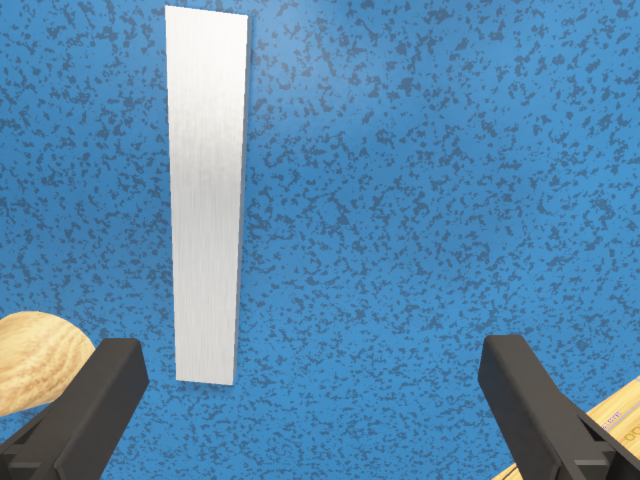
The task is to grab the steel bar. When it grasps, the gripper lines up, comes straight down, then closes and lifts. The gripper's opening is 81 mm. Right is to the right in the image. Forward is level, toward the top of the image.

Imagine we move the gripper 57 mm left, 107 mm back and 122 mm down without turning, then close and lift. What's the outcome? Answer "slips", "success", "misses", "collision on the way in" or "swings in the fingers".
swings in the fingers

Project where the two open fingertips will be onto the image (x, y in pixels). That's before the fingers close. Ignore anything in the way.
(157, 367) and (291, 366)

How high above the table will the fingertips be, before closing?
8 mm
